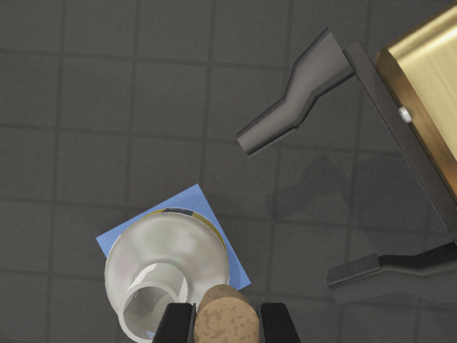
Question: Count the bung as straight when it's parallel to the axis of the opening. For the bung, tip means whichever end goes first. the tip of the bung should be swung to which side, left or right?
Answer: right

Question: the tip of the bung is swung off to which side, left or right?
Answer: left

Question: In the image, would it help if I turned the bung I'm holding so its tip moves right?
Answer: Yes

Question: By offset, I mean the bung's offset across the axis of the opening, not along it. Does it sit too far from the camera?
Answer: No.

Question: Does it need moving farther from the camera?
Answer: Yes.

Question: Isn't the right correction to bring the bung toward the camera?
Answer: No

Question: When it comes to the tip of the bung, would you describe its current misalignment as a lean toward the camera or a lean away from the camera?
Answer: Away

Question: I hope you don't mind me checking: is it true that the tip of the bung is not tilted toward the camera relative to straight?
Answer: Yes

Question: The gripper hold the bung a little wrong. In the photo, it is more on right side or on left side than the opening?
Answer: Right side

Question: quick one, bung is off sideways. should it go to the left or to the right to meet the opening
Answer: to the left
